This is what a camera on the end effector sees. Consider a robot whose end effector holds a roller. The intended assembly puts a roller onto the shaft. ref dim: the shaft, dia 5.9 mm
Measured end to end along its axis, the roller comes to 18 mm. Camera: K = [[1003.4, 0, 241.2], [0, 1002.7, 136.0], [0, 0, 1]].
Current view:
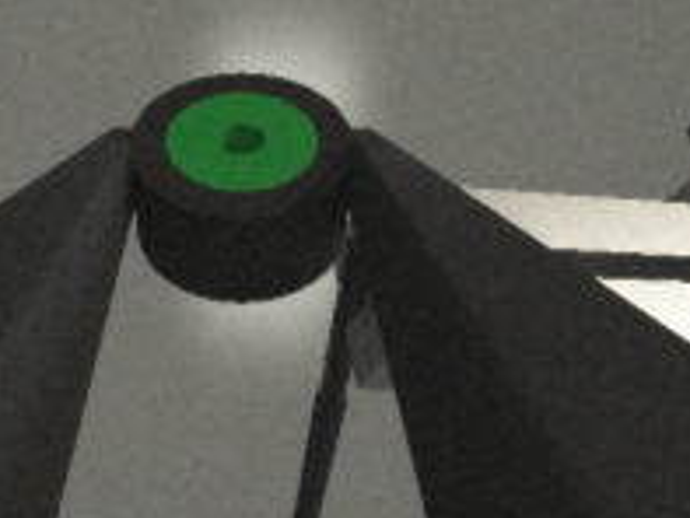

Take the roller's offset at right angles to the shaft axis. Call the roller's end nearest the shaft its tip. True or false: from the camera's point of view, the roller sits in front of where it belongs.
True

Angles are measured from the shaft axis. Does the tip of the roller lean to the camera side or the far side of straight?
It leans to the camera side, by 13°.

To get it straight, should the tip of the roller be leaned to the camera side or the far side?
Lean it 13° to the far side.

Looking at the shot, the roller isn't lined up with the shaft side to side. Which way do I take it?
Right
